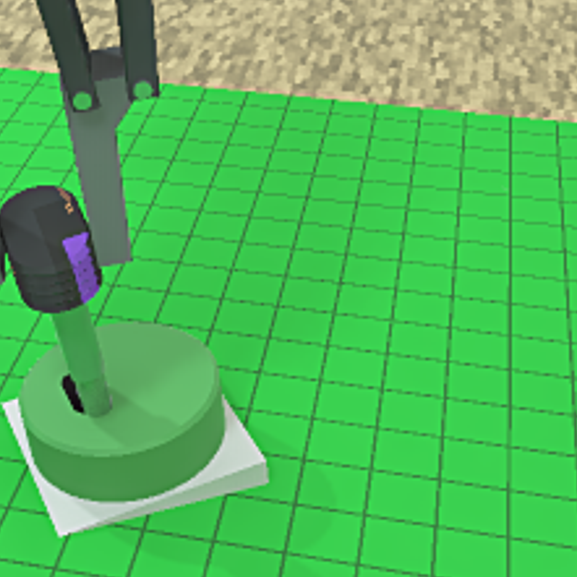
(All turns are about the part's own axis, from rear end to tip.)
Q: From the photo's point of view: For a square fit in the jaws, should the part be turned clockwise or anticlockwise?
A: Clockwise
